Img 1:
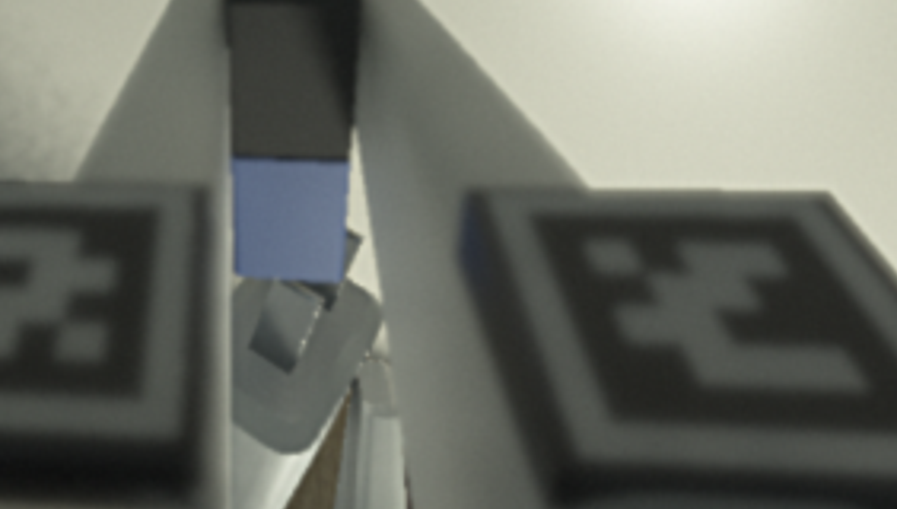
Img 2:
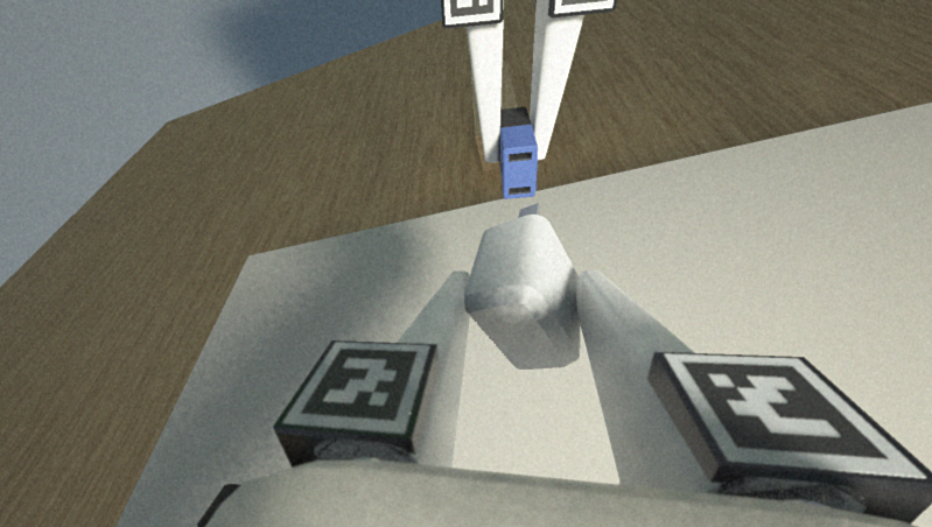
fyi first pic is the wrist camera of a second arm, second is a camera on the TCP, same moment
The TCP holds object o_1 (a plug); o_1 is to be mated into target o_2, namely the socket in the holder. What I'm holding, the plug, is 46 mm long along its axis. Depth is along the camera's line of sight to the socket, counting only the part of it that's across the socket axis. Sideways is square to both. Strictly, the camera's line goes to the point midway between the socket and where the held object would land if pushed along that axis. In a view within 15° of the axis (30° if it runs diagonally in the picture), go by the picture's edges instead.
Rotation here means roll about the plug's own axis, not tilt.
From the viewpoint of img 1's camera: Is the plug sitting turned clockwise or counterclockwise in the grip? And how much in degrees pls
28 degrees clockwise

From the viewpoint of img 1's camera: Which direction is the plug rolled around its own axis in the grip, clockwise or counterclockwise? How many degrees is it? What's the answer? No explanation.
28 degrees clockwise

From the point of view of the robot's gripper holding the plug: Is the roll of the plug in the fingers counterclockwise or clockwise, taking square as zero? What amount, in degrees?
28 degrees counterclockwise
